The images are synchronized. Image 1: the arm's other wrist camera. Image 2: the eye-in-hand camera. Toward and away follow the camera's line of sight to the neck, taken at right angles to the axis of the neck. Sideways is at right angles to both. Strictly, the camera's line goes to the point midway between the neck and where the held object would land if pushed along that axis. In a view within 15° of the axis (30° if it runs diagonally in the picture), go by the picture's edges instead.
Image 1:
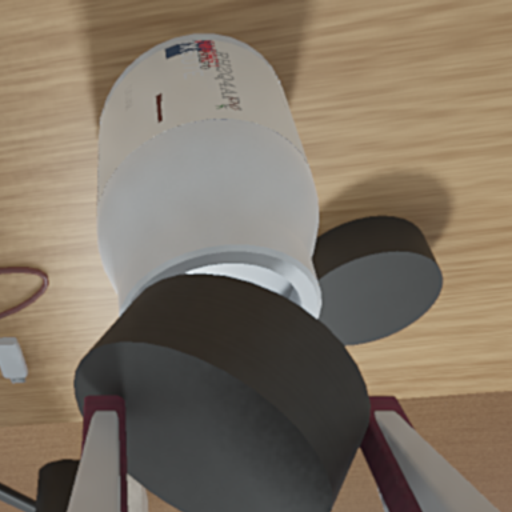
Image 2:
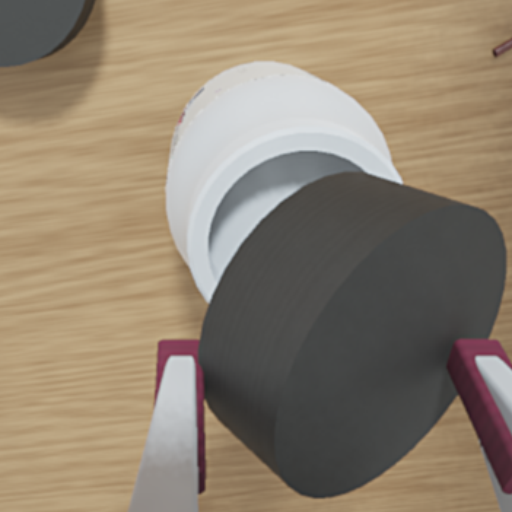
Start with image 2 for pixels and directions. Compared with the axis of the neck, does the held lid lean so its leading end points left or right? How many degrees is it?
28° left

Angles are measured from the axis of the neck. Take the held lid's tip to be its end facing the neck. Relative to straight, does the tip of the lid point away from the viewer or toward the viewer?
toward

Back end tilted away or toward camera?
away

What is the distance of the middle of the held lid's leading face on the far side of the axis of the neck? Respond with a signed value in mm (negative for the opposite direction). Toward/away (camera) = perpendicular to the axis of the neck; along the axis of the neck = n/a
5.6

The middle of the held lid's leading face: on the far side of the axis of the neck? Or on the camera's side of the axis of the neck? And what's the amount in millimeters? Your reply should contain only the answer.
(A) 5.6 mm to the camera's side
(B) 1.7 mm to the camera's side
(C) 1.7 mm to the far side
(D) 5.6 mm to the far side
D
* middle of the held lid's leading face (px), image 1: (233, 381)
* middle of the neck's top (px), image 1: (217, 325)
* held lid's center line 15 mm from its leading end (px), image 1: (200, 432)
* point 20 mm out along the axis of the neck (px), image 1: (227, 394)
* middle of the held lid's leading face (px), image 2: (314, 315)
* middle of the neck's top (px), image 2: (298, 244)
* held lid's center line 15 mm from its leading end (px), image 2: (375, 352)
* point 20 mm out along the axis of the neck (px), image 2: (316, 283)
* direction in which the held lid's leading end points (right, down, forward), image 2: [-0.55, -0.46, 0.70]
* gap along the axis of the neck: 21.0 mm
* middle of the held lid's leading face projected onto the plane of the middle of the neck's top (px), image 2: (296, 271)
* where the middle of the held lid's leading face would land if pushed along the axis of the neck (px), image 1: (221, 307)

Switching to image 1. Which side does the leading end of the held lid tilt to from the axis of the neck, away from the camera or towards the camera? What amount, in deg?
12° away

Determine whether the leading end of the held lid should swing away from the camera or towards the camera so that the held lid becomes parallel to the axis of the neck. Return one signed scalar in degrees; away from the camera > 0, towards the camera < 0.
-12

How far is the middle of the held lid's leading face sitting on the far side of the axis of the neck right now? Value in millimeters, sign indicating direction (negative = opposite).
-6.1

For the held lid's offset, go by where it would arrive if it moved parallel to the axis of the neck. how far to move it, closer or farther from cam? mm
farther, 6.1 mm
